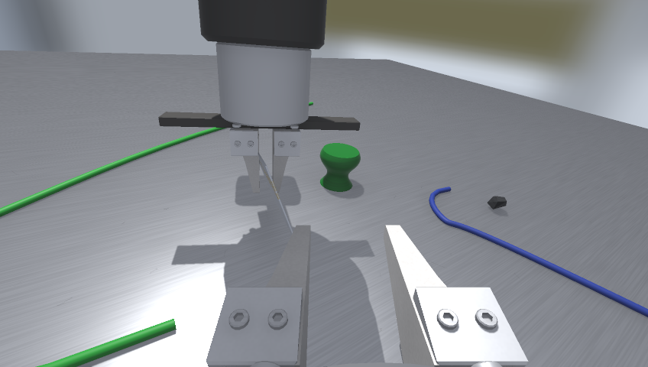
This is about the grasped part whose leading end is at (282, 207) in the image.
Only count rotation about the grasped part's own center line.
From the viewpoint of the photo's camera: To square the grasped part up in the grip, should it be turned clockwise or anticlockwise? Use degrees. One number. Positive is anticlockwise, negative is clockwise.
-20.2

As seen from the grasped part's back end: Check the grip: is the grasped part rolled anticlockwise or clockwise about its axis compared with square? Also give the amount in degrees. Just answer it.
clockwise, 20.2°

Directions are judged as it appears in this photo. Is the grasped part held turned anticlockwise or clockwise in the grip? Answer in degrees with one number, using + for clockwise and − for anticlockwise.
-20.2
